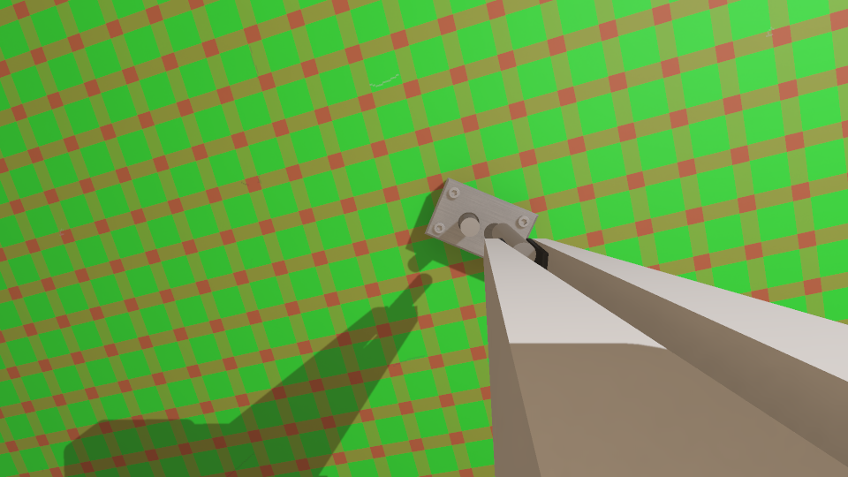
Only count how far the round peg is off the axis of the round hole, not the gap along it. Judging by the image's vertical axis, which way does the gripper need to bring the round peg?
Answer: Down
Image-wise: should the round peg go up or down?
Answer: Down
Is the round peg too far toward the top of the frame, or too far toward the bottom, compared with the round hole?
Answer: Too far toward the top
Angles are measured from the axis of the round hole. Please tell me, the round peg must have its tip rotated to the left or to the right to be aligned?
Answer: To the right.
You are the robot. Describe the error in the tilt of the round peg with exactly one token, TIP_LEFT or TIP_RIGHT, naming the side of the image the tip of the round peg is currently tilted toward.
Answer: TIP_LEFT
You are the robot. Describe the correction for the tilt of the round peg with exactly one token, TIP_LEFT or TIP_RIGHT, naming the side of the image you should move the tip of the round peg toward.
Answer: TIP_RIGHT
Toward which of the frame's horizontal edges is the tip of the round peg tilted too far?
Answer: Toward the top edge
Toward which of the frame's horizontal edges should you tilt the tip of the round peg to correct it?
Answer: Toward the bottom edge
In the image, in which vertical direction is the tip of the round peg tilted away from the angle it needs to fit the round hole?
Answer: Up
